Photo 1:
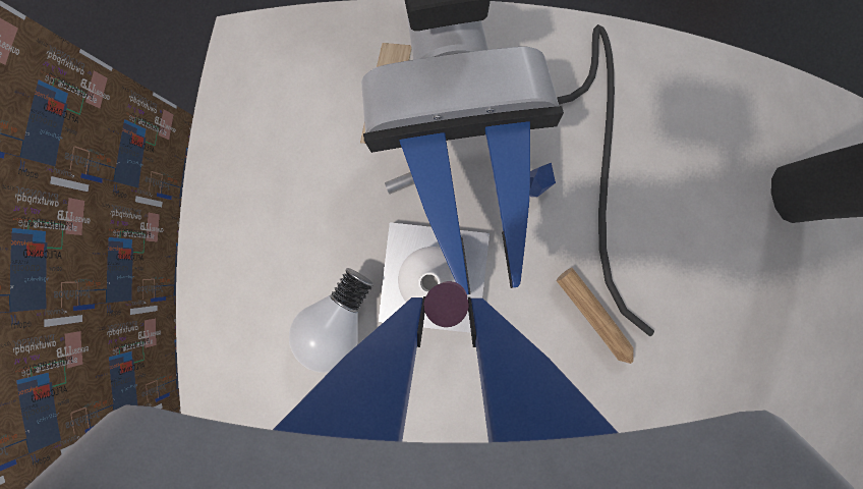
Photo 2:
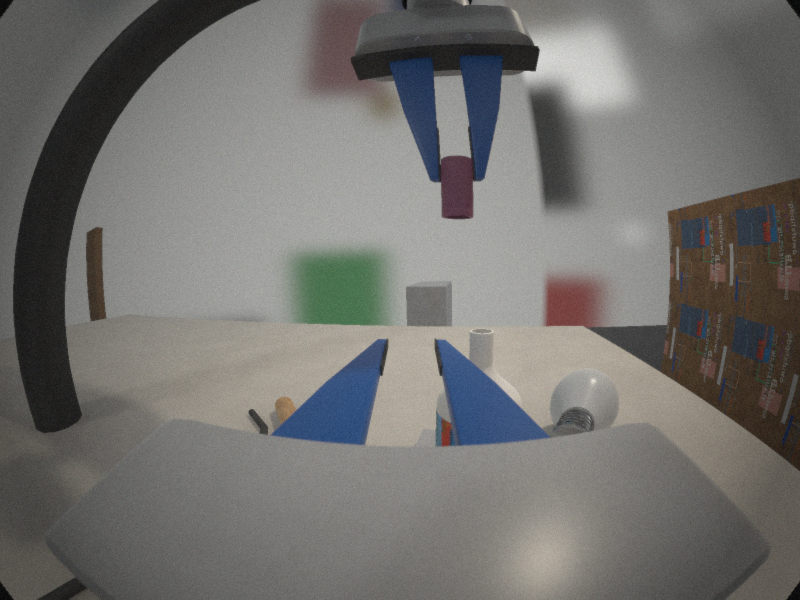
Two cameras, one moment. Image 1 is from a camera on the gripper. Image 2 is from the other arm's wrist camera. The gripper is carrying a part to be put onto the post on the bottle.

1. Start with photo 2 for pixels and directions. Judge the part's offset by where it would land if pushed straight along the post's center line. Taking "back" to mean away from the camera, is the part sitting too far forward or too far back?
too far back

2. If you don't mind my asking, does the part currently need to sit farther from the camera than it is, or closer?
closer

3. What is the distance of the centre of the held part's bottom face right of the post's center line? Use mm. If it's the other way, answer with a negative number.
-11.8
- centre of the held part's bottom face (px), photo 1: (449, 299)
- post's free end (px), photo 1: (429, 283)
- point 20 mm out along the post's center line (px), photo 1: (427, 285)
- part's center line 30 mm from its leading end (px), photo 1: (446, 305)
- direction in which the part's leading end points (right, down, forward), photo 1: [0.08, 0.07, 0.99]
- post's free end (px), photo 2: (482, 331)
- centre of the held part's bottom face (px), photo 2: (457, 217)
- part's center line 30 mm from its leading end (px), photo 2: (456, 162)
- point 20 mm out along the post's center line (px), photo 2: (482, 292)
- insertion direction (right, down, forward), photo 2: [0.03, 0.99, 0.11]
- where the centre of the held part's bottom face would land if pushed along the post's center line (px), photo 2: (459, 329)
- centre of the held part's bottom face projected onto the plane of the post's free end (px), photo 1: (448, 291)

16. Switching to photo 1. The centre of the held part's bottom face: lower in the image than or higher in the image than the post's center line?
lower

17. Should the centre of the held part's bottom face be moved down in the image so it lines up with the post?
no

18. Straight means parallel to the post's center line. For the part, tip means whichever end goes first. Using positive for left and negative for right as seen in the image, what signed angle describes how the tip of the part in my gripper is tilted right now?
-2.3°
